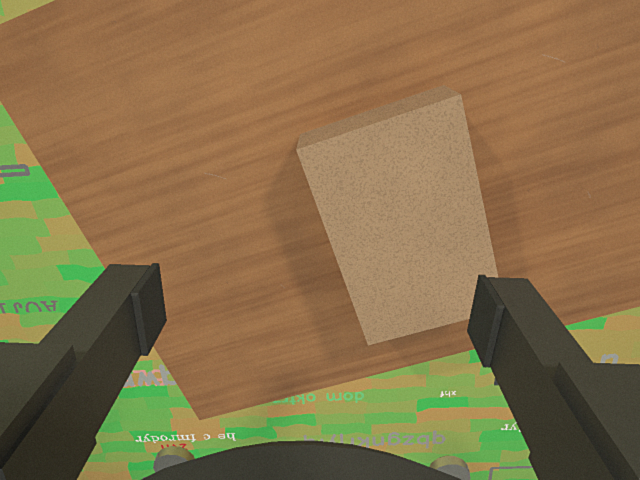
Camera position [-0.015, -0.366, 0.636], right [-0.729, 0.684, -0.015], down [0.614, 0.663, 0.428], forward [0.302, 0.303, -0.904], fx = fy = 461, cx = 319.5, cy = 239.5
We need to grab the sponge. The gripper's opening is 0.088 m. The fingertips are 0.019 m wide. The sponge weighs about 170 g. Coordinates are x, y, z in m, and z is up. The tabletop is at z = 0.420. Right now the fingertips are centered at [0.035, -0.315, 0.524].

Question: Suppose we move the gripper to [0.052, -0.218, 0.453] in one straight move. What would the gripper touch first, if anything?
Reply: Nothing

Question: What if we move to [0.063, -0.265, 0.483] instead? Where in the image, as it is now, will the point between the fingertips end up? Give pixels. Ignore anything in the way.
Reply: [353, 357]

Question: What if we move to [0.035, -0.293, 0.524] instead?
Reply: [369, 344]

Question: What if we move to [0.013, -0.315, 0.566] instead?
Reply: [400, 349]

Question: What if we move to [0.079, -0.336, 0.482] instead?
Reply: [198, 270]
